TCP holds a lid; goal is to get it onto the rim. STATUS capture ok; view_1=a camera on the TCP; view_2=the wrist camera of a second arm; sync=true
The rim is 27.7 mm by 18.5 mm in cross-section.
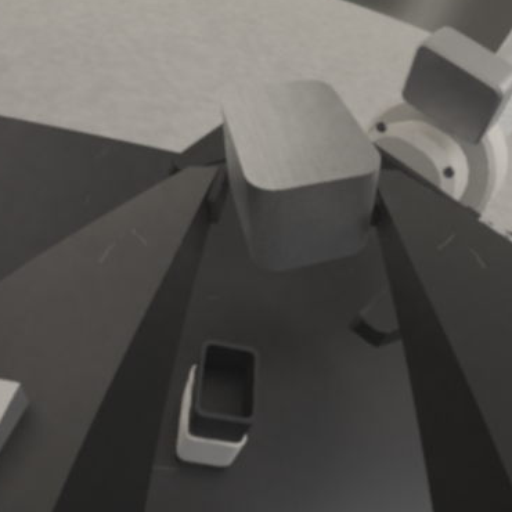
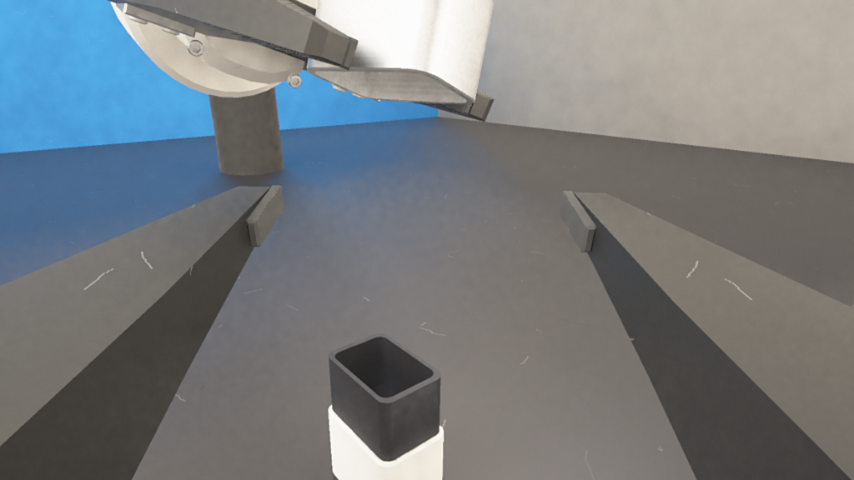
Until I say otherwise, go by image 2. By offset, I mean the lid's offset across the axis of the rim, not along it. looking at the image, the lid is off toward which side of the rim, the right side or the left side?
the right side
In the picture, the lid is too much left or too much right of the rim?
Too much right
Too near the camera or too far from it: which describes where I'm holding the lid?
Too near the camera.
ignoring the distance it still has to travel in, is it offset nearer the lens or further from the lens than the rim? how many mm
nearer the lens, 1.4 mm
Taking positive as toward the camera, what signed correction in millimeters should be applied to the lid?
-1.4 mm
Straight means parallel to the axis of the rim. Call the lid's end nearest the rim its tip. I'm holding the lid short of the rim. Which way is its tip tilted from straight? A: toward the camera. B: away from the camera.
A
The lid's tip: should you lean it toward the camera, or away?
away
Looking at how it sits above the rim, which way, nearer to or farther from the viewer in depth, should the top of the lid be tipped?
Toward the viewer
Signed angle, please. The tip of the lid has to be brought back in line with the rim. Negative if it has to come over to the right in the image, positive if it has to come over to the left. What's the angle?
-11.4°
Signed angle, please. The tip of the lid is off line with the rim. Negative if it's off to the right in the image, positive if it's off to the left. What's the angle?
11.4°
